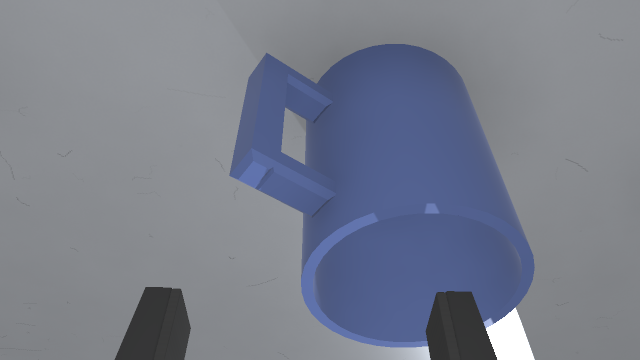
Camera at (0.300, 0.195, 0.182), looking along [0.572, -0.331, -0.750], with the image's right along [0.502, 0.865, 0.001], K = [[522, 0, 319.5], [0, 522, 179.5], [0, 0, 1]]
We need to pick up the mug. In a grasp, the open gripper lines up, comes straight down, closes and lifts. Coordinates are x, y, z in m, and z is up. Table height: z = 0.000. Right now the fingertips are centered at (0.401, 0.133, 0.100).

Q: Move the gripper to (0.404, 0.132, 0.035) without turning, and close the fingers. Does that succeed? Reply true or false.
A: true
